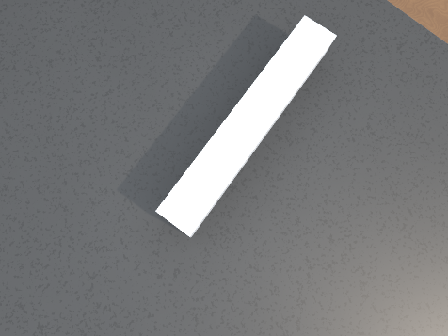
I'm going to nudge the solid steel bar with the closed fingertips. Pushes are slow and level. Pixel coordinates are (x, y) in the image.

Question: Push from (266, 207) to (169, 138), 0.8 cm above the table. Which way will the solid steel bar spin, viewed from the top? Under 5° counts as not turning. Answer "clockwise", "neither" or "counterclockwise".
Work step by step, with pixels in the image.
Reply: In the image, it goes mostly left.
The center of mass is at (248, 125).
The push's line passes below the center of mass.
Pushing left, below the center of mass, turns it clockwise.
Answer: clockwise
